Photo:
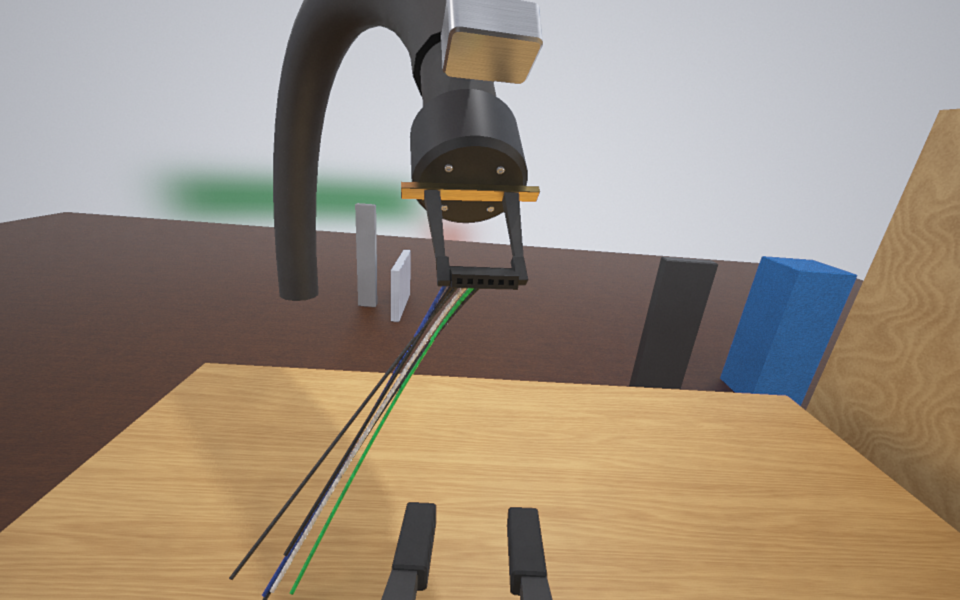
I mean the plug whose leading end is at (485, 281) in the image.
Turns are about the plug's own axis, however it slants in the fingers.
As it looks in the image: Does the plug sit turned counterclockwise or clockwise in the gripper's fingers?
Clockwise
